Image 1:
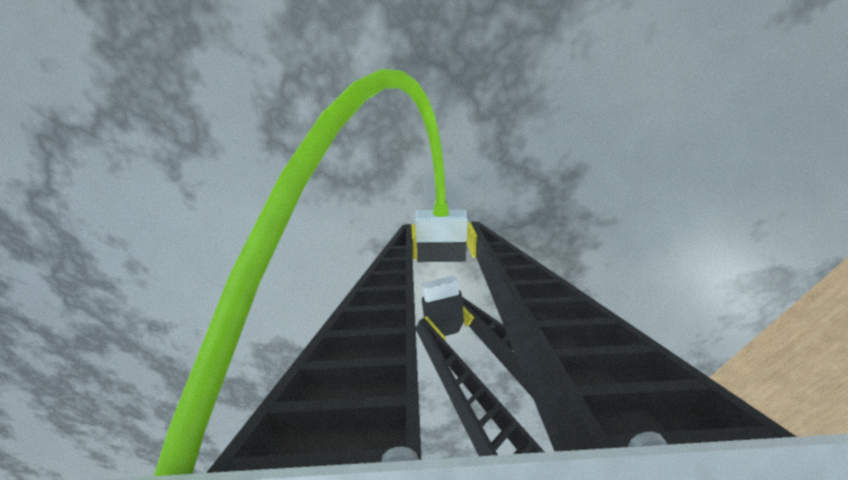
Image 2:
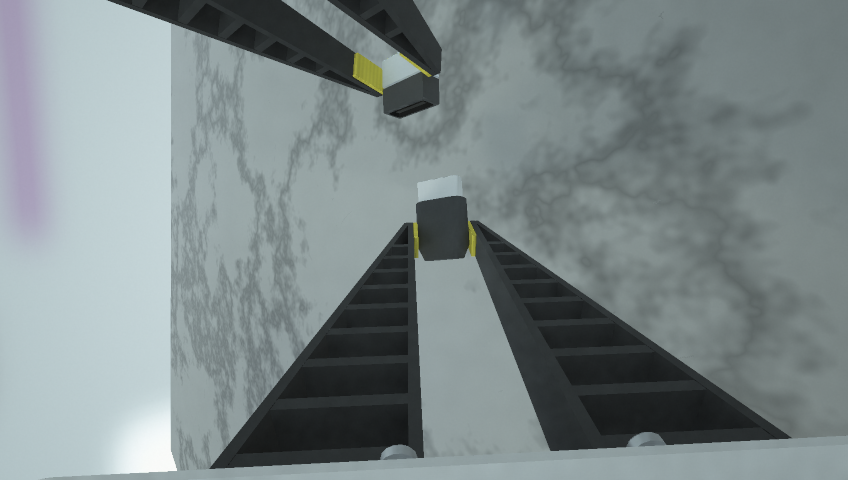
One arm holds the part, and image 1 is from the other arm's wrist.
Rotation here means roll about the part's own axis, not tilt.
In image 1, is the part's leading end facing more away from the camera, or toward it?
toward
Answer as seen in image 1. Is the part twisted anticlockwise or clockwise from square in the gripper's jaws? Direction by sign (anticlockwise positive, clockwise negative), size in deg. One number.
-29
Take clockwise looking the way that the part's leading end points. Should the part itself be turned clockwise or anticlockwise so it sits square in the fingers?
clockwise
